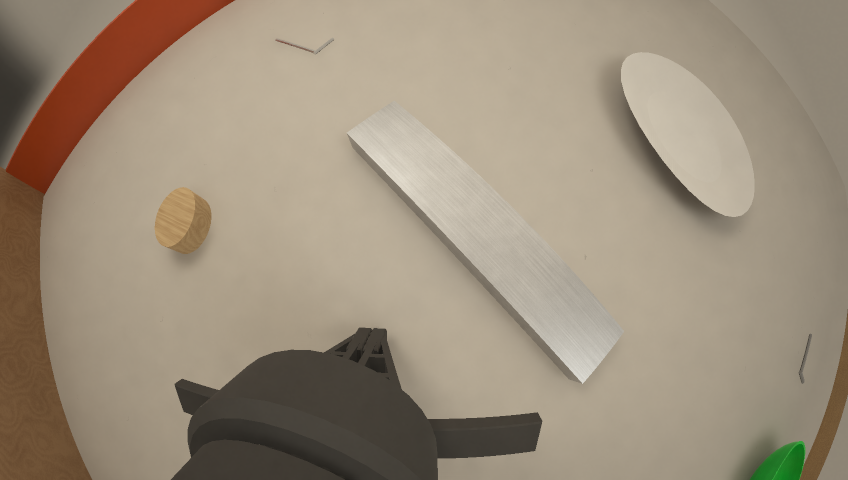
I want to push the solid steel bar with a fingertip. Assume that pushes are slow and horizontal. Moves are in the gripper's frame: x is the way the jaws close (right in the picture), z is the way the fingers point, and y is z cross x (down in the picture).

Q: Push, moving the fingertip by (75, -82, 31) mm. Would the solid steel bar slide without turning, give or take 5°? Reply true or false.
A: false
